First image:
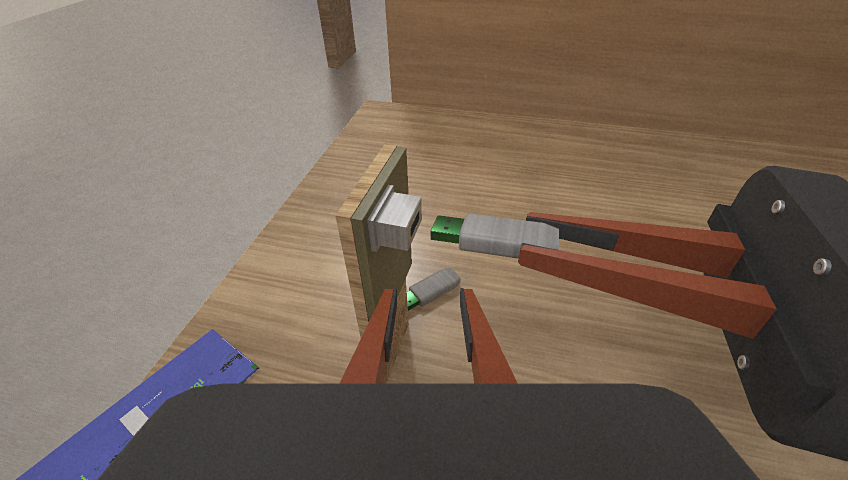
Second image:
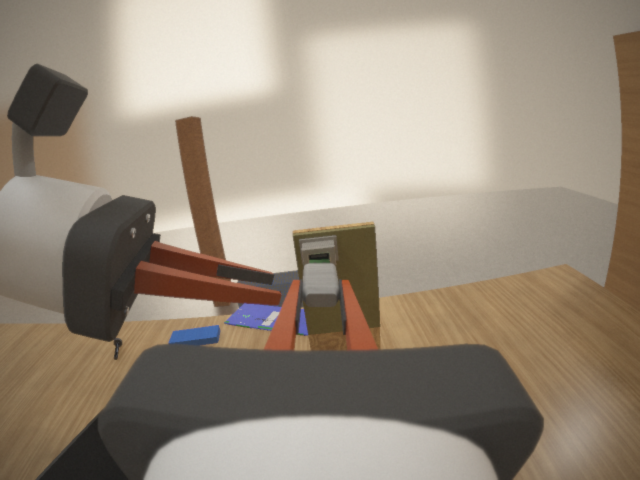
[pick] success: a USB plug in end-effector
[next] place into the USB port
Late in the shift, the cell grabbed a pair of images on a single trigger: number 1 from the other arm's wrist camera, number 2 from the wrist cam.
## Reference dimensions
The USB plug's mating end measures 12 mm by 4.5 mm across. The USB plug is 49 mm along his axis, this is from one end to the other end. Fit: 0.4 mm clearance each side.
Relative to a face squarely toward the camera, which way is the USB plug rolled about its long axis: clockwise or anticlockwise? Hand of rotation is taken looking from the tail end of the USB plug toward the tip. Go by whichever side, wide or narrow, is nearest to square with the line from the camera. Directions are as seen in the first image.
Anticlockwise

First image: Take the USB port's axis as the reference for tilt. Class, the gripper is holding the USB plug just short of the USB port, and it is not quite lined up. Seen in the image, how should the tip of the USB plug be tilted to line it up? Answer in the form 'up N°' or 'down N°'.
up 2.3°

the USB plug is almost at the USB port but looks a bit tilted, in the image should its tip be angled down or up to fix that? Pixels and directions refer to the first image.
its tip should be angled up.

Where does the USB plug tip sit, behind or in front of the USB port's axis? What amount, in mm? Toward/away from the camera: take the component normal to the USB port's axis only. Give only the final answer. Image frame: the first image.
0.3 mm behind

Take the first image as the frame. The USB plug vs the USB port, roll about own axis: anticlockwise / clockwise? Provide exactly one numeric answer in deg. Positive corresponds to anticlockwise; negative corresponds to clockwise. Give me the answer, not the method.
-6.6

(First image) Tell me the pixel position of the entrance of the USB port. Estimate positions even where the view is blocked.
(415, 223)

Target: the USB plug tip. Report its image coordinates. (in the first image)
(433, 227)

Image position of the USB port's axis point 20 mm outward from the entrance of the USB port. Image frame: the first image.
(462, 232)

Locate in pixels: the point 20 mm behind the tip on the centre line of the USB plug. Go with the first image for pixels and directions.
(482, 233)

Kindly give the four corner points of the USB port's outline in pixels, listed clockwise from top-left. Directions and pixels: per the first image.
(419, 209), (419, 218), (410, 238), (410, 228)

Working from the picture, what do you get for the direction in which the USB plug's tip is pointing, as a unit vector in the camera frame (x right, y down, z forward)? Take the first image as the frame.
[-0.97, -0.14, 0.21]

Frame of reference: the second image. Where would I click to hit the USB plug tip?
(319, 263)

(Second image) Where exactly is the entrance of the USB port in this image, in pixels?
(319, 257)

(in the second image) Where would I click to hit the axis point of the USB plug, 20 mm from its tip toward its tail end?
(320, 276)

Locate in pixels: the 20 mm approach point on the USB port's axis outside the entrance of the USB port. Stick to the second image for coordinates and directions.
(319, 270)

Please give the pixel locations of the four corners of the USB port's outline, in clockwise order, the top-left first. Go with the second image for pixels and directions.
(308, 255), (329, 252), (329, 260), (309, 262)

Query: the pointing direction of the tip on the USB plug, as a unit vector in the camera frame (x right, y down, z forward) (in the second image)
[-0.02, -0.29, 0.96]

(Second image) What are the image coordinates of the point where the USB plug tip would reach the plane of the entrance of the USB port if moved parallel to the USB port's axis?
(319, 258)

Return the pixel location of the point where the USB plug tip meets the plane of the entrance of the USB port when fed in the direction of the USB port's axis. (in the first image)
(415, 223)
